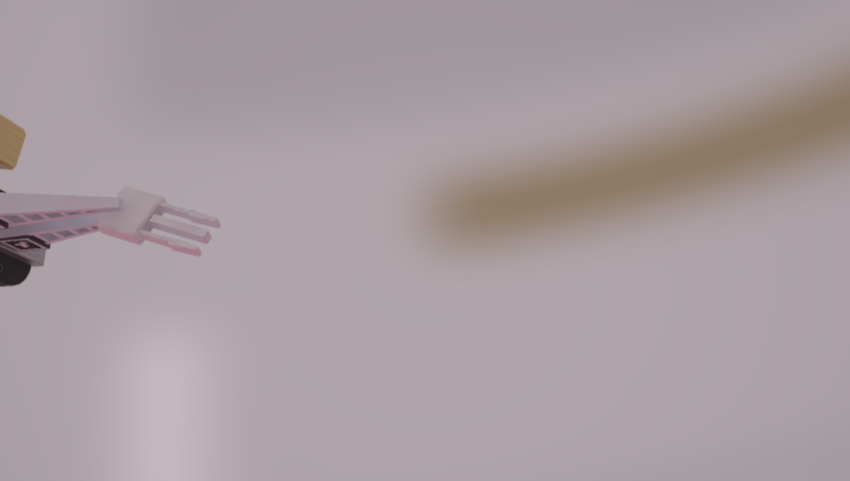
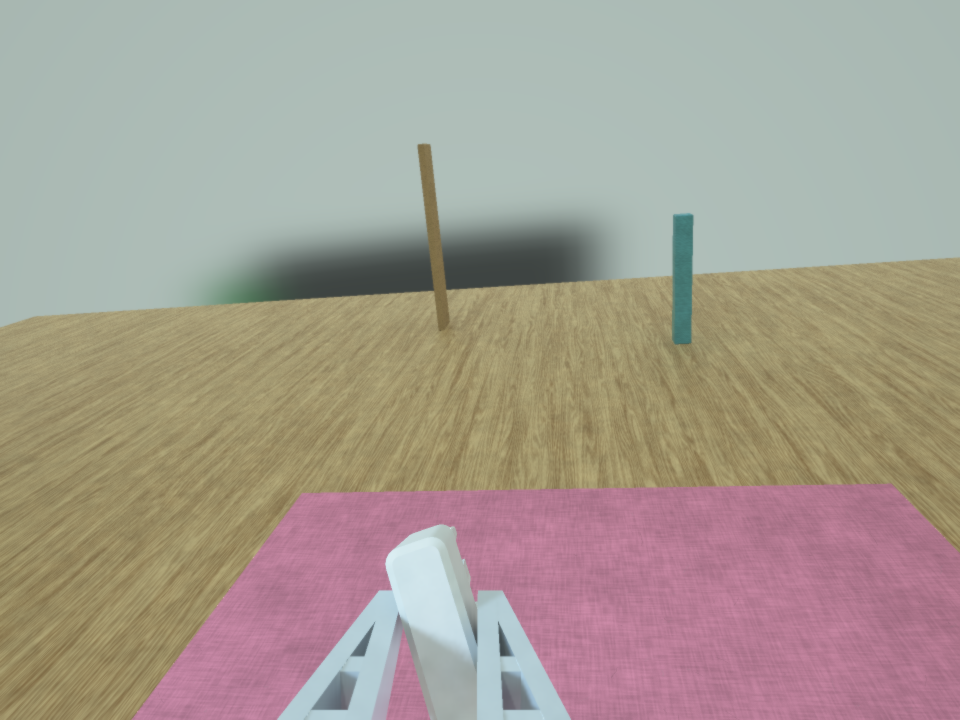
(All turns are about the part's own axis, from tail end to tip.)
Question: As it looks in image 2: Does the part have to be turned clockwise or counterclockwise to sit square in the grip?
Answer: clockwise
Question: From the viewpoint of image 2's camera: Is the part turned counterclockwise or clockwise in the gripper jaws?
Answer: counterclockwise
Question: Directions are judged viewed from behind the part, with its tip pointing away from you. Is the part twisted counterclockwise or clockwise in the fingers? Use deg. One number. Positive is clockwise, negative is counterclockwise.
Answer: -18
